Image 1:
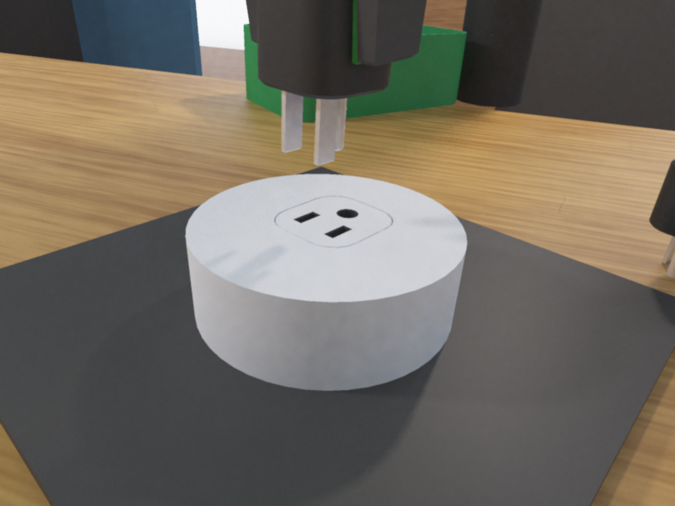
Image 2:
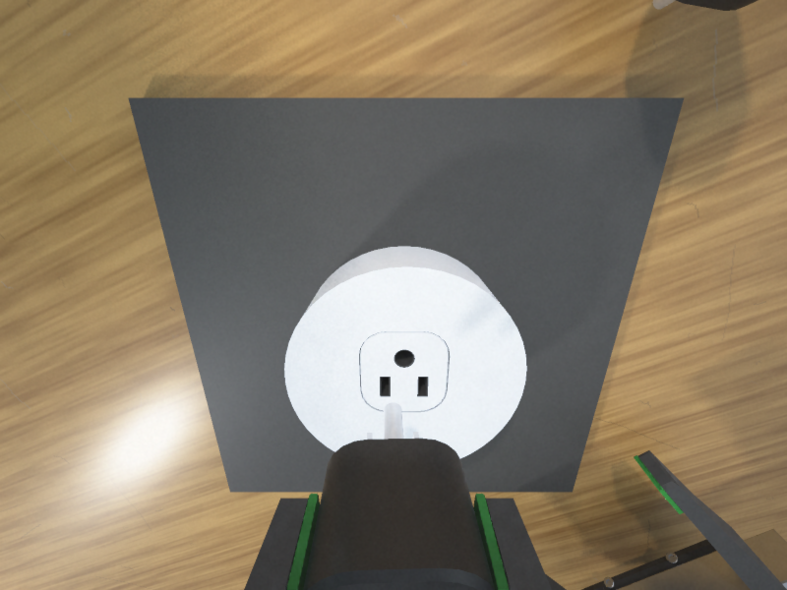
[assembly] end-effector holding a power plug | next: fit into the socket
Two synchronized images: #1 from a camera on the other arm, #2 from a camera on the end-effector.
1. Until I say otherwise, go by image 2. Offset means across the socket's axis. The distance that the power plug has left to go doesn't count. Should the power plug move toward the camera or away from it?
toward
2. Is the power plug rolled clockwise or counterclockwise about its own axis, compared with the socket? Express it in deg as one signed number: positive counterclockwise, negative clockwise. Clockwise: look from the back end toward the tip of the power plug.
0
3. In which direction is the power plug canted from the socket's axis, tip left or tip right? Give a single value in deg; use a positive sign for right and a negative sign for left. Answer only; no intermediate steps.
-1
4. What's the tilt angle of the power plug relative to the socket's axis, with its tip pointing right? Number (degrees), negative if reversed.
-1
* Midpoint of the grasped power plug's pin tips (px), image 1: (320, 152)
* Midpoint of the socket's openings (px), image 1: (334, 219)
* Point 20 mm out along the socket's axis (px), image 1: (337, 154)
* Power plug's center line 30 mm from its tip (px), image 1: (326, 36)
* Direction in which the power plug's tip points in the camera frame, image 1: [-0.06, 0.86, 0.50]
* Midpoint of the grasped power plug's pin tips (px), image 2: (392, 425)
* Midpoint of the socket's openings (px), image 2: (404, 374)
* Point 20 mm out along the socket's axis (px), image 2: (406, 417)
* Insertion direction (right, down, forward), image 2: [0.00, -0.36, 0.93]
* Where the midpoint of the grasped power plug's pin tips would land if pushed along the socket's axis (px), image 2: (392, 381)
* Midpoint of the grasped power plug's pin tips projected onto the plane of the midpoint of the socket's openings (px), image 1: (318, 217)
